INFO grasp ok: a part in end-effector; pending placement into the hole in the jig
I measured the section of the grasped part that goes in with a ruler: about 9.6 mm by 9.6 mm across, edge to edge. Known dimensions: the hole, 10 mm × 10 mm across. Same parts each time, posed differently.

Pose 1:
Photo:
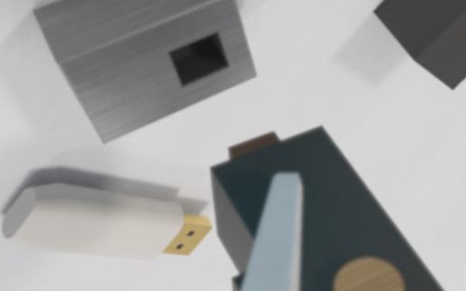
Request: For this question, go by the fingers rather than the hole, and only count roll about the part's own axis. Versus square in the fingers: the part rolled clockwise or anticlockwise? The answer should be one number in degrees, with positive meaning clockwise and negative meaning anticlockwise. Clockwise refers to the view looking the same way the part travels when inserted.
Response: 10.2
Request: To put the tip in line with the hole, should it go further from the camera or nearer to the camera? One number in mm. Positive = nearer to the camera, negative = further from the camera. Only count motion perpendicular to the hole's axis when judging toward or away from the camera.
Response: 6.0
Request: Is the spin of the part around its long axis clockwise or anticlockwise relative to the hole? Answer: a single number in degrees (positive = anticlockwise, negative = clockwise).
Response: -10.2

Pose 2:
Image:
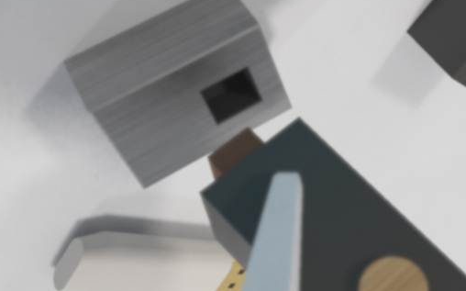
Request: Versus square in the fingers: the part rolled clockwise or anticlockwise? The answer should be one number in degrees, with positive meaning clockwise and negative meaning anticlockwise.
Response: -0.6
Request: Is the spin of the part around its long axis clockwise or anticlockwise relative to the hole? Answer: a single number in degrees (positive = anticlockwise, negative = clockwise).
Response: -4.4

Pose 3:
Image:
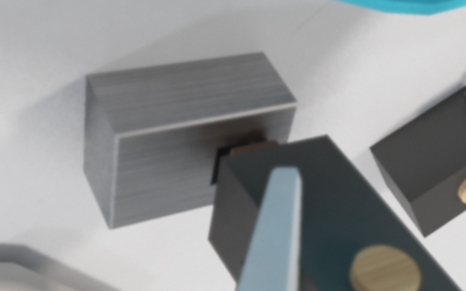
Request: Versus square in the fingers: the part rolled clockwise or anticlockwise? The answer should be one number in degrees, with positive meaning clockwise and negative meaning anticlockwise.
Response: 23.5
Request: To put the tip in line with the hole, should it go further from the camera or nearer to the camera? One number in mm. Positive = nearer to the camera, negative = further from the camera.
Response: -0.2
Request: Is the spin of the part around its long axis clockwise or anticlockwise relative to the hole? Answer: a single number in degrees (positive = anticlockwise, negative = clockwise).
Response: -1.9
